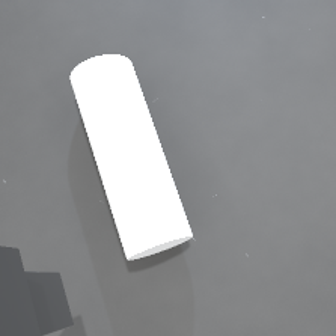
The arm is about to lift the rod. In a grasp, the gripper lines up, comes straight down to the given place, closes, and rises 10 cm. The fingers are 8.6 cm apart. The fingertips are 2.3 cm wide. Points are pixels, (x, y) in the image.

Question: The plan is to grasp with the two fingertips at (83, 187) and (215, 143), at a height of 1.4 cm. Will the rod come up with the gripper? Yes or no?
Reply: Yes
